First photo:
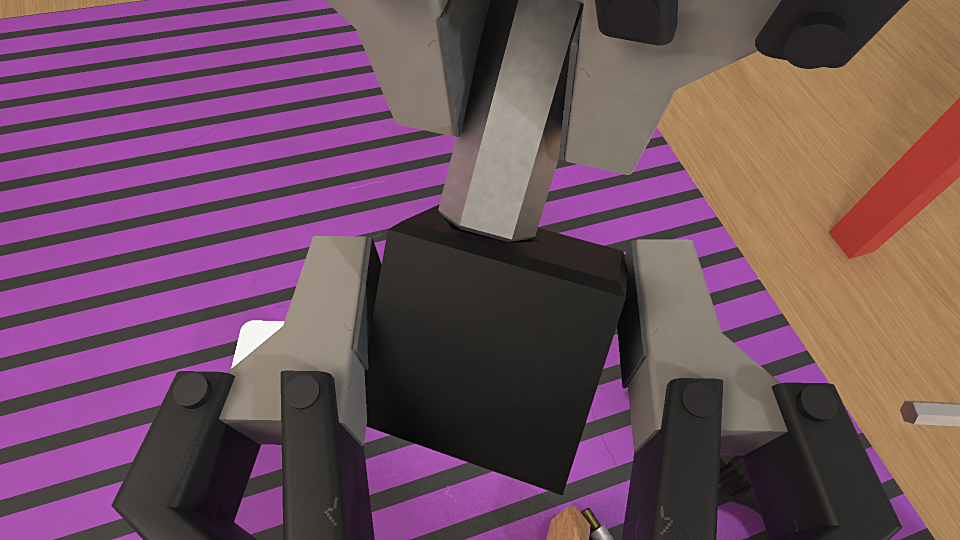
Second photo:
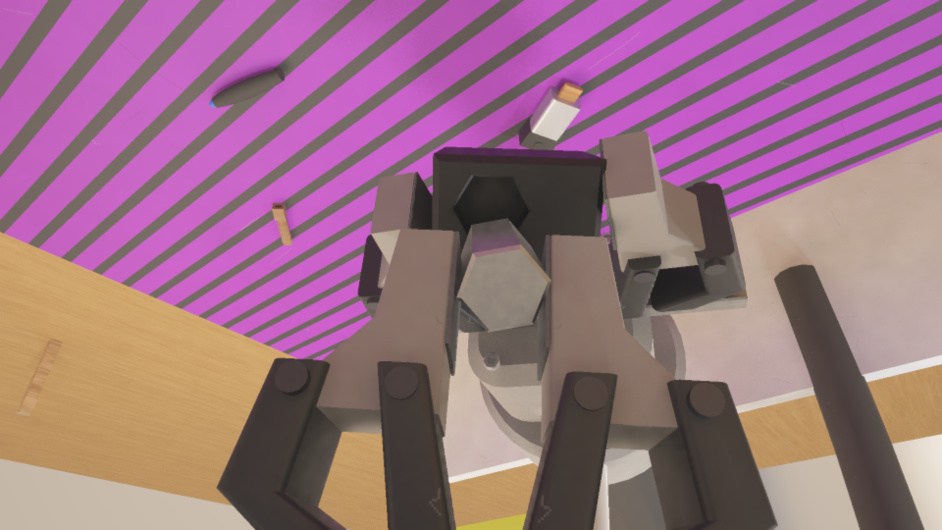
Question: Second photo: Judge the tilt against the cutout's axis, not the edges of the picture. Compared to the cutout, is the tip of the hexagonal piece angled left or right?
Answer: Left.
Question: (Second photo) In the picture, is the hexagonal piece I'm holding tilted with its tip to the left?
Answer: Yes
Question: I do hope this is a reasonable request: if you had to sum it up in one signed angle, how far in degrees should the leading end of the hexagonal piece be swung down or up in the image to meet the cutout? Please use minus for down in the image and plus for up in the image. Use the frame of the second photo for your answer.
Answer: +2°
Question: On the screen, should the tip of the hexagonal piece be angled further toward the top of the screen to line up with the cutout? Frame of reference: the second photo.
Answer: Yes
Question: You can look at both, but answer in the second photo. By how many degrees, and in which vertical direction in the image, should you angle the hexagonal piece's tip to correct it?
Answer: 2° up
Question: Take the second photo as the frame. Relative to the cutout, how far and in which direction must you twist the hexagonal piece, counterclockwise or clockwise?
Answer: Twist it 12° clockwise.
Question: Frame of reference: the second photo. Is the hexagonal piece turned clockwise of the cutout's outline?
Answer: No.
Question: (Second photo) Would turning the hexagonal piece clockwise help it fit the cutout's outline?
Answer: Yes.
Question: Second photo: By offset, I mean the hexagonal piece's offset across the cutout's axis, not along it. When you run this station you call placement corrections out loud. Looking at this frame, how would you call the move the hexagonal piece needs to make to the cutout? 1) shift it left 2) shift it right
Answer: 1
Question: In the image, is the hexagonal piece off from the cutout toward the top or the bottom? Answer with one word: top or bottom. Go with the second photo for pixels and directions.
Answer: bottom
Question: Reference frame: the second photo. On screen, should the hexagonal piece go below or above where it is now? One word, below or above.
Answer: above
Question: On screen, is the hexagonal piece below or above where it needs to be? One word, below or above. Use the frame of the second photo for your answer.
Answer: below
